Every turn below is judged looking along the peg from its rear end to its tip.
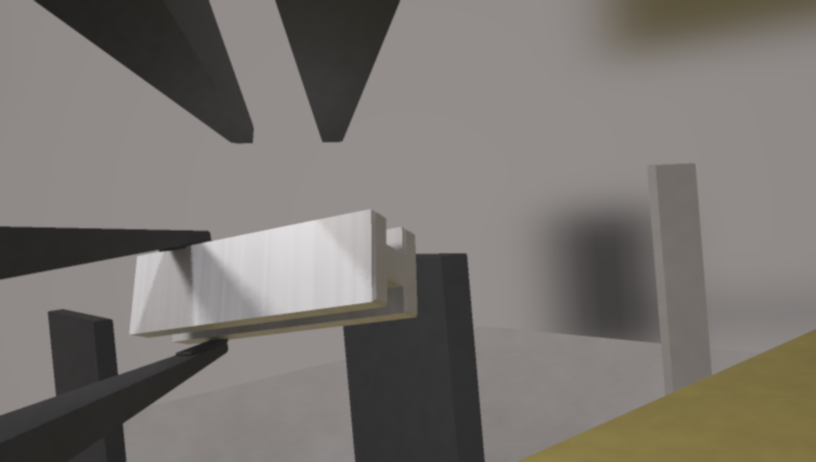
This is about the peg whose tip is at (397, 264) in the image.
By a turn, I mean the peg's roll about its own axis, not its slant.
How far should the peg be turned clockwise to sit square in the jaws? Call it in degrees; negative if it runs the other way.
22
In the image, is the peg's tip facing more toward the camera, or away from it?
Toward
